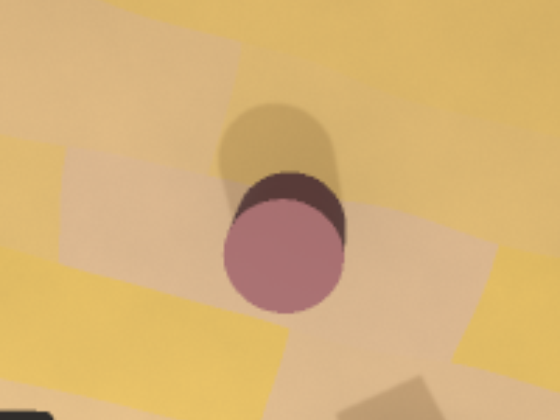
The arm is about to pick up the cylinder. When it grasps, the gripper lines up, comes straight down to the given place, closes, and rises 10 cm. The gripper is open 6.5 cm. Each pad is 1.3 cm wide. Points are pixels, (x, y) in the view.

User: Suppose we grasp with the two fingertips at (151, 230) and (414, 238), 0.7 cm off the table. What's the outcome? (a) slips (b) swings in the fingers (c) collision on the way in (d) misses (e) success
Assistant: e
